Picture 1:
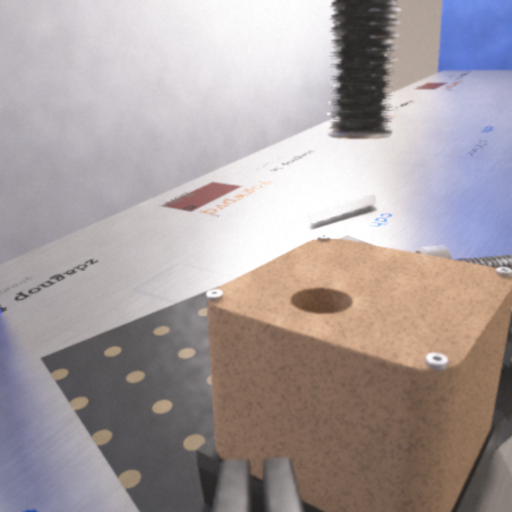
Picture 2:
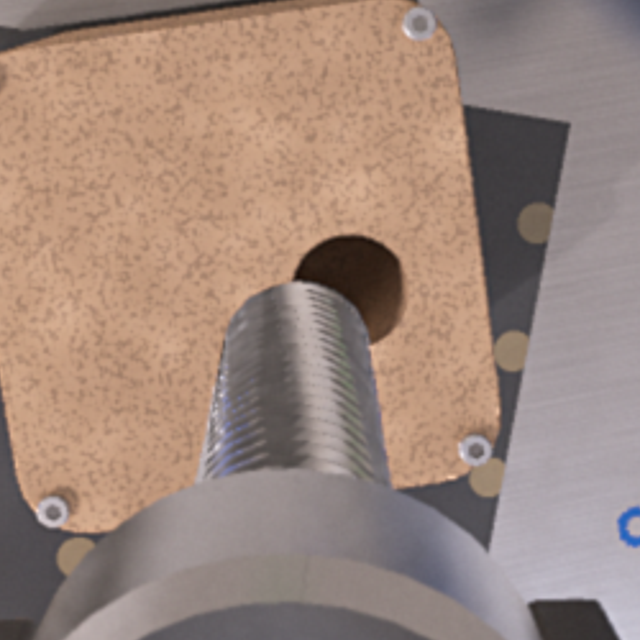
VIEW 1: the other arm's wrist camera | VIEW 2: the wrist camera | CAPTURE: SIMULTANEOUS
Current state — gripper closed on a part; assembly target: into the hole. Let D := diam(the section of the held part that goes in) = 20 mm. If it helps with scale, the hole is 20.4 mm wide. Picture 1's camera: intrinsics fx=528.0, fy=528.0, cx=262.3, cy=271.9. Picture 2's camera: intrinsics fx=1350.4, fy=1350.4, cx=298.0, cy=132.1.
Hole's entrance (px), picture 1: (321, 300)
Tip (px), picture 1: (359, 136)
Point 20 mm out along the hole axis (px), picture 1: (323, 242)
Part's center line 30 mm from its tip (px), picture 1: (363, 26)
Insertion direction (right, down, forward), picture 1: [0.01, 0.93, 0.37]
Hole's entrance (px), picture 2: (349, 292)
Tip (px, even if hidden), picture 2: (295, 350)
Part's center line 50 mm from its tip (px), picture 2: (292, 513)
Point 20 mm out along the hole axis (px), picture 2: (357, 322)
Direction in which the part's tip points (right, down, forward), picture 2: [0.00, -0.15, 0.99]
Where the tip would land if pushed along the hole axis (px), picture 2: (288, 266)
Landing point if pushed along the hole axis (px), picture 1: (351, 294)

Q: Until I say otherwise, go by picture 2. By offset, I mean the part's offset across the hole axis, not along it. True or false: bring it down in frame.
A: True

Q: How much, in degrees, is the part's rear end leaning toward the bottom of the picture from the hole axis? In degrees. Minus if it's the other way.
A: 2

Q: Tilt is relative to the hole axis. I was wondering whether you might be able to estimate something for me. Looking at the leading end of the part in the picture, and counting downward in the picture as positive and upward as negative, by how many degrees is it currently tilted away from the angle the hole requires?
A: -2°

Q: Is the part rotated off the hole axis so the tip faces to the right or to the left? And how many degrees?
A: Right, 2°

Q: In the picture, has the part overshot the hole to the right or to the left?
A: It has overshot to the left.

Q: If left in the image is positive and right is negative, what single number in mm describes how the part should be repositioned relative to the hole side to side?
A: -10 mm
